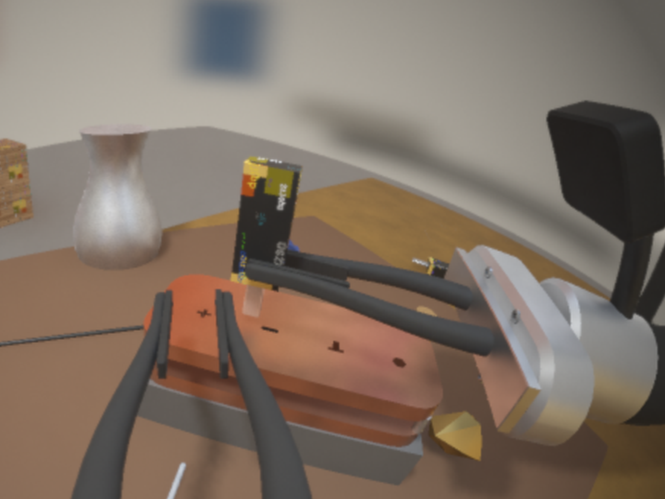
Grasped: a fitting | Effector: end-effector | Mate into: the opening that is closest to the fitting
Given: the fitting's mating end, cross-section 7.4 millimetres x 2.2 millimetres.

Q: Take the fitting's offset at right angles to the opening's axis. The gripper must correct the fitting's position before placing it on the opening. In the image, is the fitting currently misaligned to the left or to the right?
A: To the left

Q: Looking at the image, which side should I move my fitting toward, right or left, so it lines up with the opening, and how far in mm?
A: Right, 9.1 mm

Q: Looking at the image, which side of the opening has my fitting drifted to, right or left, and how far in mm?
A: Left, 9.1 mm
